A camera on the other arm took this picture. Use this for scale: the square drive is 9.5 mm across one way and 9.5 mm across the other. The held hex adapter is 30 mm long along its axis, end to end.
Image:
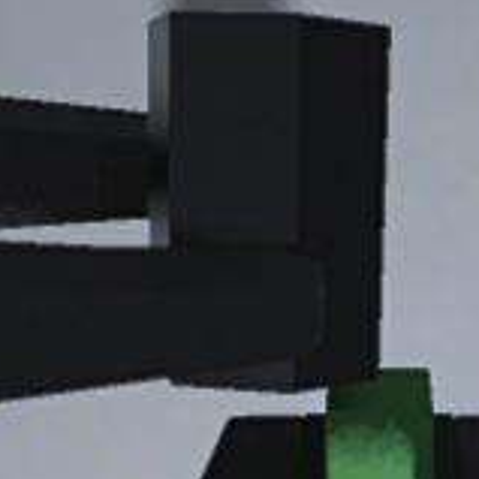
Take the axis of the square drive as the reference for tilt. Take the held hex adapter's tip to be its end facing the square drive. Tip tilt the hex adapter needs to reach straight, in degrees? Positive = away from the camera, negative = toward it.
+13°
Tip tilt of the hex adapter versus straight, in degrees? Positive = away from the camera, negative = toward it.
-13°
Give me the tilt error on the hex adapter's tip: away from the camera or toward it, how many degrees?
Toward the camera, 13°
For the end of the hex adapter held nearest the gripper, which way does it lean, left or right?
right
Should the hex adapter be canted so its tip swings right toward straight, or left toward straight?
Right
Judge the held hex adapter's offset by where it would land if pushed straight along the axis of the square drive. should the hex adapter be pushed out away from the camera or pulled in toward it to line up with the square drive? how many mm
pushed out away from the camera, 1.1 mm
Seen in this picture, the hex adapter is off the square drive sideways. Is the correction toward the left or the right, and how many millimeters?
Toward the right, 10.3 mm
